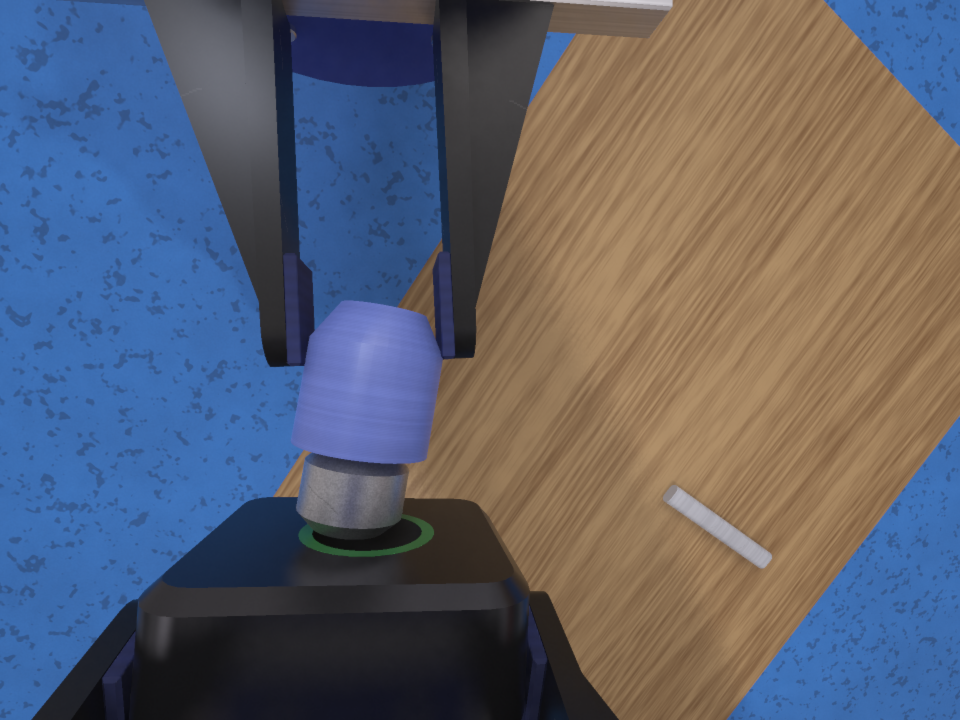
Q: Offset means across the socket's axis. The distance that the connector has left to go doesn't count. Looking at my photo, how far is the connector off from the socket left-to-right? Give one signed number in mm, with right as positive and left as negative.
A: -4 mm
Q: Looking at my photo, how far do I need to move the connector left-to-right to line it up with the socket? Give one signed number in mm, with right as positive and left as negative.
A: +4 mm
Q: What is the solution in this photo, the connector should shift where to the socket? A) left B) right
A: B
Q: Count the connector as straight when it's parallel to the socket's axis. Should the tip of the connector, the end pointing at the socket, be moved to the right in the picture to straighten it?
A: Yes
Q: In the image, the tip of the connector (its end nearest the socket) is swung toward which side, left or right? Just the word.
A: left
